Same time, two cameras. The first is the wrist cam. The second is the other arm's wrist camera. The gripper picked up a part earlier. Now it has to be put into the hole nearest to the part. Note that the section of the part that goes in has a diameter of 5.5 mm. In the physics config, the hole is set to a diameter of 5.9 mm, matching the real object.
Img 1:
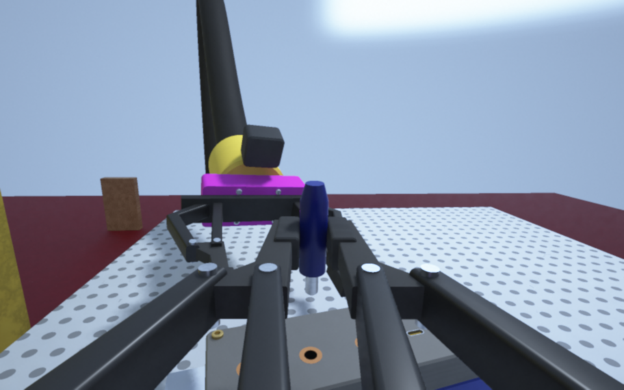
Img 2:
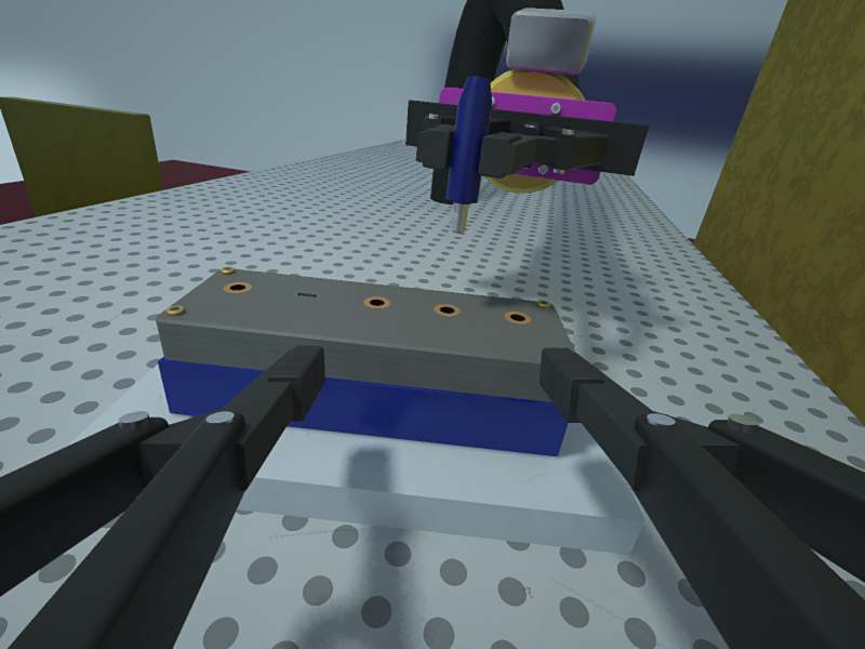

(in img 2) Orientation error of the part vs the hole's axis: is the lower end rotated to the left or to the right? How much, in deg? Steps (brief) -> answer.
Lower end at [457, 232]
30 mm back along its center line: [470, 141]
If it were straight, that would be at [468, 141]
The difference has a component of 1.5 px to the right
At about 3.07 px/mm, that's 1.5 / 3.07 = 0.5 mm
Its back end leans asin(0.5 / 30) = 1° that way, so its lower end points to the left
Answer: left, 1 degree
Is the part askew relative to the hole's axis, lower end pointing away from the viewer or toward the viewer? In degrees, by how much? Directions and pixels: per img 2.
toward, 6 degrees
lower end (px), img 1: [311, 292]
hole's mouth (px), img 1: [310, 354]
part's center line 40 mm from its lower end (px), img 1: [314, 204]
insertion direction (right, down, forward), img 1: [-0.01, 0.97, 0.23]
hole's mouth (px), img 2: [447, 310]
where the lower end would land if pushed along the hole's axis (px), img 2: [447, 310]
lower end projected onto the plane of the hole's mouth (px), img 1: [310, 355]
